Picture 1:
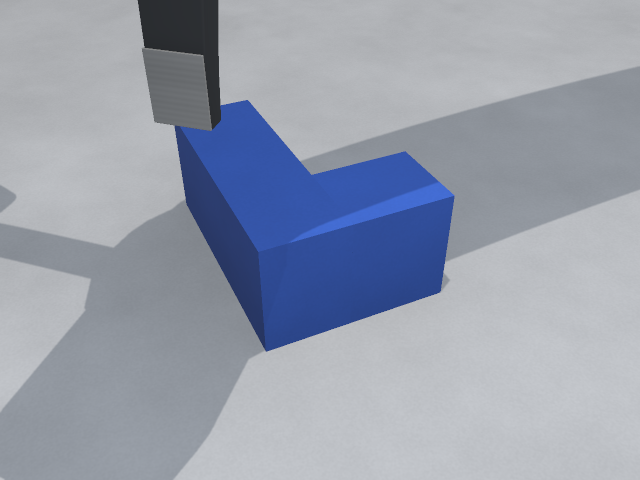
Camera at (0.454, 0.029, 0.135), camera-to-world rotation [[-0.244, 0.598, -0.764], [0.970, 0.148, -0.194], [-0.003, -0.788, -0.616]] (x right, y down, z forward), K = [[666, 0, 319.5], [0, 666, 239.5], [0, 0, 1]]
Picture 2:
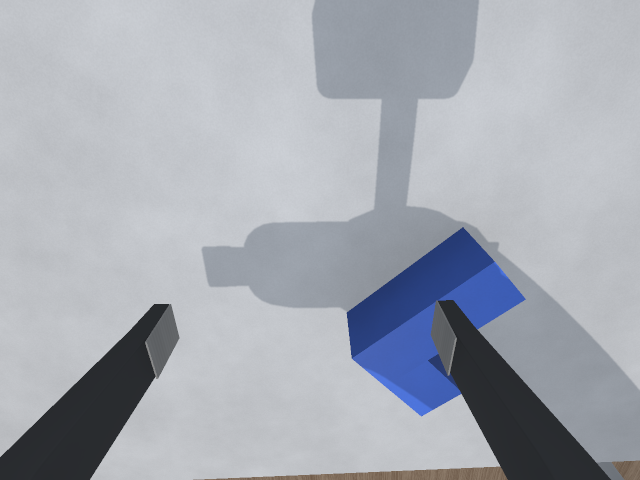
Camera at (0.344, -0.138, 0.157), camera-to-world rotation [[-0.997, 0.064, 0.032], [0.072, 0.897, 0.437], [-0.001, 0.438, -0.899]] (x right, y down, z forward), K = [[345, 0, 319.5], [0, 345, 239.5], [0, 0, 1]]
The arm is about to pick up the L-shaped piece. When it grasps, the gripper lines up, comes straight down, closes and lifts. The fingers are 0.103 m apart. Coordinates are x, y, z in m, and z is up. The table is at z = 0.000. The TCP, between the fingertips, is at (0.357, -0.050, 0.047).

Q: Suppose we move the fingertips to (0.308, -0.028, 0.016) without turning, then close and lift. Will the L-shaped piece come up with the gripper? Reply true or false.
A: true
